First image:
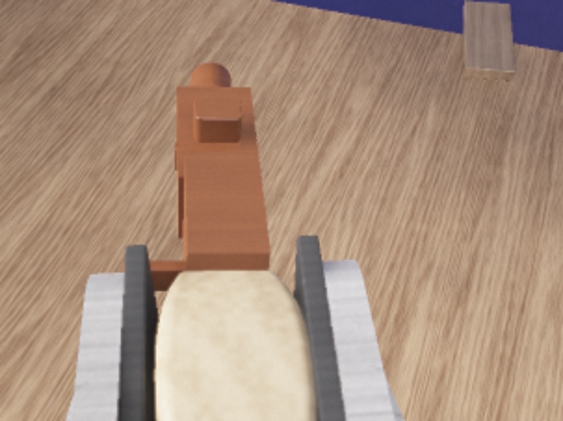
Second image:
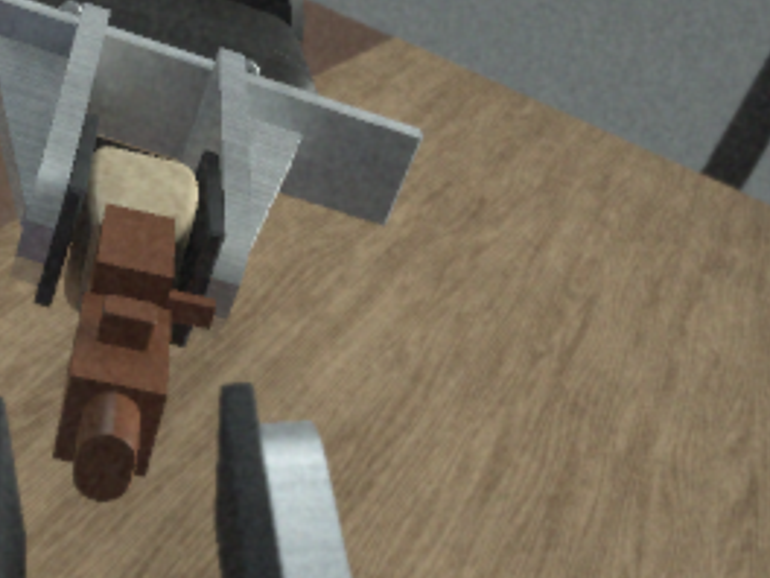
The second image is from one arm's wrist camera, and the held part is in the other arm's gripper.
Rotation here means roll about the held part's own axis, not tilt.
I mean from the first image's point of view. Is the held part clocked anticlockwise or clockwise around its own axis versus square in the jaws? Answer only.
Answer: clockwise
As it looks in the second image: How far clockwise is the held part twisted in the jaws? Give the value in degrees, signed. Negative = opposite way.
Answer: -5
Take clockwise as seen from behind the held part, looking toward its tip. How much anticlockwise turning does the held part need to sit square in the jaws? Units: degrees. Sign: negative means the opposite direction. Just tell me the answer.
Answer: +5
